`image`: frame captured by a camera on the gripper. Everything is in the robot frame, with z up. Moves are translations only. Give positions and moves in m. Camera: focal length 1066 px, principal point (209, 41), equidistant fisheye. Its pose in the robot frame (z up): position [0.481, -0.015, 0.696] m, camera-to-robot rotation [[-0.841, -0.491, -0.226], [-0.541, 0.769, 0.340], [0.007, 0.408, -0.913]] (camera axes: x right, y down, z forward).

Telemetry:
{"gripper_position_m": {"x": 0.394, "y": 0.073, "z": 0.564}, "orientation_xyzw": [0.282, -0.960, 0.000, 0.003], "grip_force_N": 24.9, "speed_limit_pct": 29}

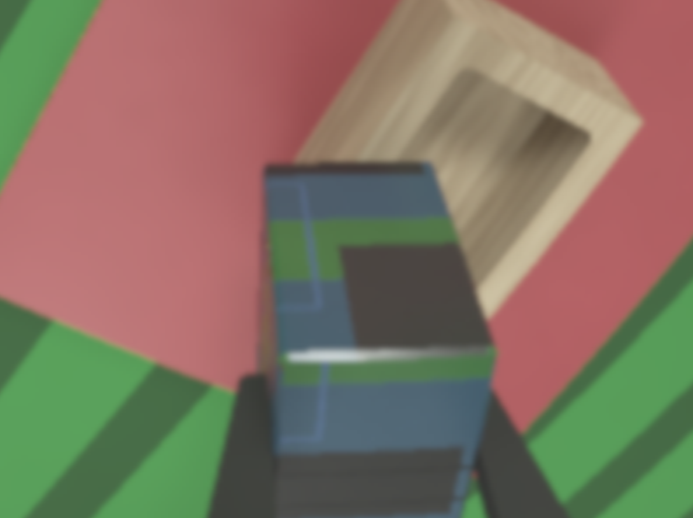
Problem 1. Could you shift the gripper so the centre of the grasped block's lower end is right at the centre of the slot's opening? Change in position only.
{"x": -0.015, "y": -0.021, "z": -0.009}
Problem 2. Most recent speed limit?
29%
